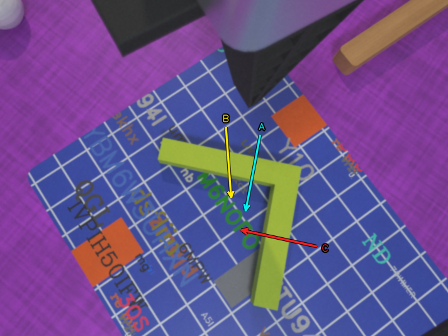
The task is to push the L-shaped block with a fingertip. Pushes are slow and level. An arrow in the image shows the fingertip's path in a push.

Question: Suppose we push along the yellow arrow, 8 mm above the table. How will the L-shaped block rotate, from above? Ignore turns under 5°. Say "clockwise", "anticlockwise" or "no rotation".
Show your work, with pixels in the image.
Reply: The push goes from (225, 127) to (231, 196).
In the image, it goes mostly down.
The center of mass is at (248, 200).
The push's line passes left of the center of mass.
Pushing down, left of the center of mass, turns it counterclockwise.
Answer: anticlockwise
